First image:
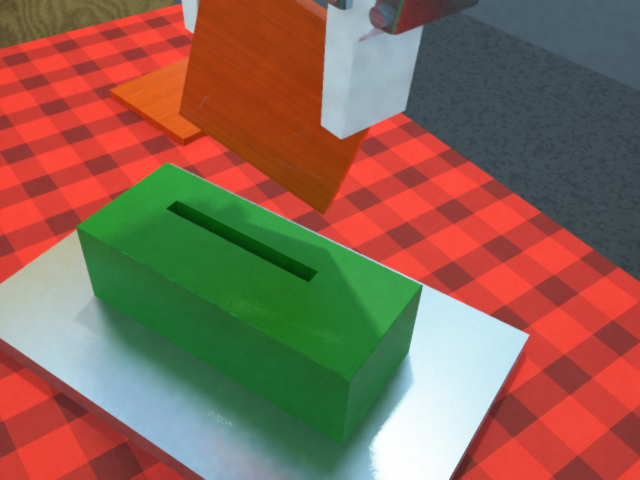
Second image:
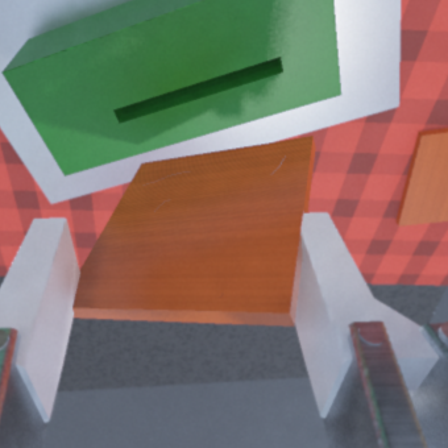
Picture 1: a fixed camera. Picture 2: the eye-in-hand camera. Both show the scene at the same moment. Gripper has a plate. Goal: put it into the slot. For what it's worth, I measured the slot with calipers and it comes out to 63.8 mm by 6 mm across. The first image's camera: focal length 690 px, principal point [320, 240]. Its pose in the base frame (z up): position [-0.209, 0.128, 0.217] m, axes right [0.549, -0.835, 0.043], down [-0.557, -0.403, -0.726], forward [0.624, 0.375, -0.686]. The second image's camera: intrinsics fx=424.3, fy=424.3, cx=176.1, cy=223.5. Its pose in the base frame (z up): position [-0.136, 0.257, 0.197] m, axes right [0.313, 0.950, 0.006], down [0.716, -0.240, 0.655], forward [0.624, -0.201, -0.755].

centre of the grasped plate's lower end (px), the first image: [253, 161]
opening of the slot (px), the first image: [238, 239]
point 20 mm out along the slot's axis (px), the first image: [236, 195]
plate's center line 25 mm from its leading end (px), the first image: [270, 110]
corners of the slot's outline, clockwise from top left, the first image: [165, 208], [176, 200], [318, 271], [308, 282]
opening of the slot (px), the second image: [195, 91]
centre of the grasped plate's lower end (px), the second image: [221, 155]
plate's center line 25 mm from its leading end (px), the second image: [203, 203]
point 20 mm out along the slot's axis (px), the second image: [198, 116]
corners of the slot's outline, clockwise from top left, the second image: [113, 110], [280, 56], [283, 72], [119, 123]
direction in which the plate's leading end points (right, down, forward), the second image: [0.29, -0.69, 0.67]
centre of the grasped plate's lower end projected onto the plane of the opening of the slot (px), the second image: [215, 122]
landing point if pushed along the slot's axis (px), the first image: [255, 213]
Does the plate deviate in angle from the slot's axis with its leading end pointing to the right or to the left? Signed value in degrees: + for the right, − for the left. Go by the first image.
-13
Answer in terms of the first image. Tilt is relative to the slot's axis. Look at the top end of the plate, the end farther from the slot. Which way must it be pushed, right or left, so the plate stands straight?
Left
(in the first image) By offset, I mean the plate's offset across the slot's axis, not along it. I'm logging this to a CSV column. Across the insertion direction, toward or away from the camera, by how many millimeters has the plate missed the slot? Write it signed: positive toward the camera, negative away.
-13.6
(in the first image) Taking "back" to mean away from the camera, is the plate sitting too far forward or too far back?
too far back
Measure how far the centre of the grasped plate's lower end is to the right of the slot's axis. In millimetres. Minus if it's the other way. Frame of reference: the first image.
+6.2
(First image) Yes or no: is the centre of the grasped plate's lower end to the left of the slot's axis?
no
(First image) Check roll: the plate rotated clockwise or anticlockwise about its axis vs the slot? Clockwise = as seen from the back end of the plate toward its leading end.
anticlockwise
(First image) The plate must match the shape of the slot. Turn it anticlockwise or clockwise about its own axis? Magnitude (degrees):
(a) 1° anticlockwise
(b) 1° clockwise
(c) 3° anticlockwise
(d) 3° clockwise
d
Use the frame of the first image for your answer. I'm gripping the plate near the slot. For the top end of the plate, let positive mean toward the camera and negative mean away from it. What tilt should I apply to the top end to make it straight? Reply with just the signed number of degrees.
-12
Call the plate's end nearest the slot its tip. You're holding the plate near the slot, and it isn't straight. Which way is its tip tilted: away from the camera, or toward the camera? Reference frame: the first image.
away
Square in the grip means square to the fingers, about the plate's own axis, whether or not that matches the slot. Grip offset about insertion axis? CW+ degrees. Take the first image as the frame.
-21°
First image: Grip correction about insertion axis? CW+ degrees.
+21°
